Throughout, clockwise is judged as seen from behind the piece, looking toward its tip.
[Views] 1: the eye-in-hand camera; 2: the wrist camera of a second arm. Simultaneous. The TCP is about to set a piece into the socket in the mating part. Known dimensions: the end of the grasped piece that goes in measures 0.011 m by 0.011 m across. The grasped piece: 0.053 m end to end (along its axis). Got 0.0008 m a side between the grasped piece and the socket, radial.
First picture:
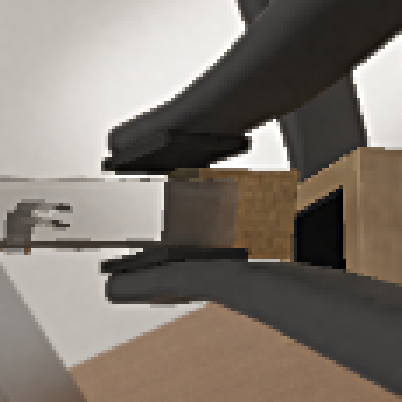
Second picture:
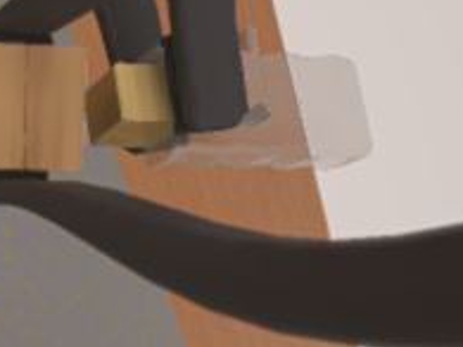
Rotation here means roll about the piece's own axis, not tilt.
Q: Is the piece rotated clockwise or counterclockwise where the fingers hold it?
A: Clockwise
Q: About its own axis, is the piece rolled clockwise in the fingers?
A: Yes
